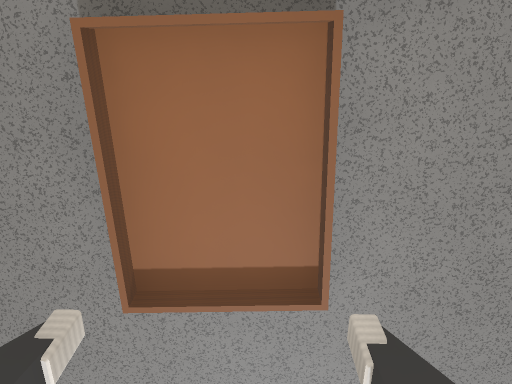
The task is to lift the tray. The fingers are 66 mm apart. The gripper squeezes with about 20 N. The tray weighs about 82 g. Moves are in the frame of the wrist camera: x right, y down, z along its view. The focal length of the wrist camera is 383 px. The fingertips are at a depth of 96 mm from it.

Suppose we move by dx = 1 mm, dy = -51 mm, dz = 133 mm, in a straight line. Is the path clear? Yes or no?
No
